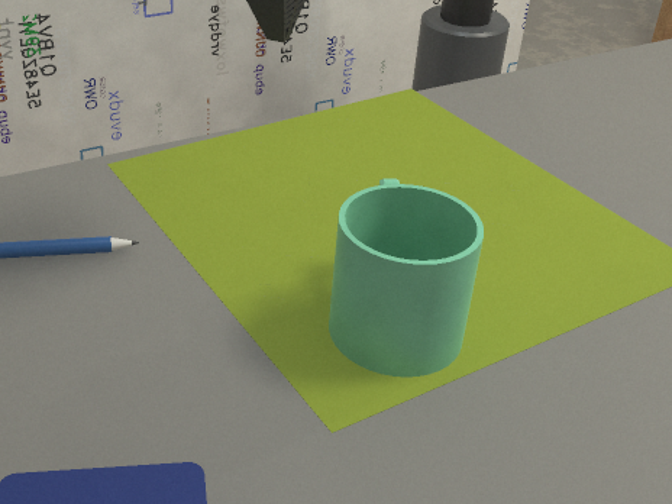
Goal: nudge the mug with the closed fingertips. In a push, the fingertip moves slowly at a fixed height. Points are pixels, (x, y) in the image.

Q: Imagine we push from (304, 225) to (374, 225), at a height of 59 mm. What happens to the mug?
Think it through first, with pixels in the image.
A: In the image, it goes mostly right.
The center of mass is at (399, 280). Projected to the push's height, it's at (404, 245).
The push's line passes above the center of mass.
Pushing right, above the center of mass, turns it clockwise.
Answer: It slides, and turns clockwise by about 10° (seen from above).
